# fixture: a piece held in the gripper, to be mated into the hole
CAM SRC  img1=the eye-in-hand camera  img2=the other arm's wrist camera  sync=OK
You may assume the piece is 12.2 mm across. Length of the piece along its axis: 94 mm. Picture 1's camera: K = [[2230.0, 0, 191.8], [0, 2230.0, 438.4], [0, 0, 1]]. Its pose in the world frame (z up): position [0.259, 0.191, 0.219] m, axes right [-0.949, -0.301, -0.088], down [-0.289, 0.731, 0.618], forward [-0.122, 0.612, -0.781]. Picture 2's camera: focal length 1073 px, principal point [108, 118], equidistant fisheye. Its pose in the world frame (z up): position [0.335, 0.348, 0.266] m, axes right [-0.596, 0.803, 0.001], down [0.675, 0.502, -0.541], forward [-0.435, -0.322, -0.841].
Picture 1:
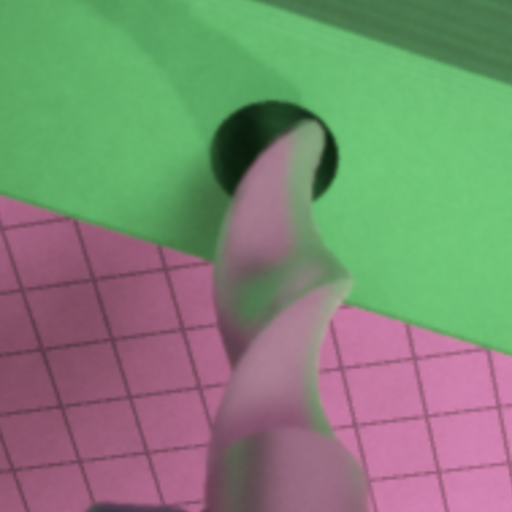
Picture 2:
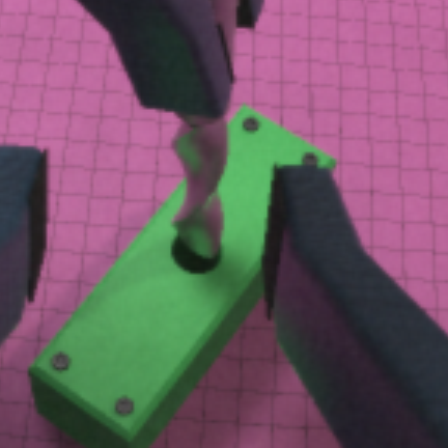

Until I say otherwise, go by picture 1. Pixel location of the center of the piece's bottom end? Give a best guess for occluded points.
[281, 171]
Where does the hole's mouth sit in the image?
[274, 157]
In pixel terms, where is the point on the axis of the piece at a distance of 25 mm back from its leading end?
[283, 306]
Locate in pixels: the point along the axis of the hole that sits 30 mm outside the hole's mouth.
[253, 340]
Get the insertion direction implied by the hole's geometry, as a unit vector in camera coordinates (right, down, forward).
[0.09, -0.62, 0.78]
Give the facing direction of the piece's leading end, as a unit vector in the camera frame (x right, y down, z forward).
[0.03, -0.56, 0.83]
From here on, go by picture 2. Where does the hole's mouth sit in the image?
[197, 250]
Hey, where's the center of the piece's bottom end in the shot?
[196, 240]
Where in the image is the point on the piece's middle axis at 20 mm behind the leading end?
[198, 193]
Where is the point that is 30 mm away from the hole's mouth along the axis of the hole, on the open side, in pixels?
[207, 189]
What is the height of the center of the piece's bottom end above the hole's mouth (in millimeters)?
3
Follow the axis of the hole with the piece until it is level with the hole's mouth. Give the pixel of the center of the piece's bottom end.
[195, 246]
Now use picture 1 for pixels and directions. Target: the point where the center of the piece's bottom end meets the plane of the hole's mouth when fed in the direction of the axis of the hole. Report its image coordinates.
[283, 152]
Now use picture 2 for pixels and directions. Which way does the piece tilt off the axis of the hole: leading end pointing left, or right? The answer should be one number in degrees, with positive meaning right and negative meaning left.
+4
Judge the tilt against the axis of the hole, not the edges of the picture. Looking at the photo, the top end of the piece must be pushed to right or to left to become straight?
right
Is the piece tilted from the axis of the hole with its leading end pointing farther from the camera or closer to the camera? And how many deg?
4° closer
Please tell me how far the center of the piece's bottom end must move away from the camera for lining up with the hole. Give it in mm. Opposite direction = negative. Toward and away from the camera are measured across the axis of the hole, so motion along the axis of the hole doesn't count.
-1
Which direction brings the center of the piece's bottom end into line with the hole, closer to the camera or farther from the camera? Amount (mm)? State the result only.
1 mm closer
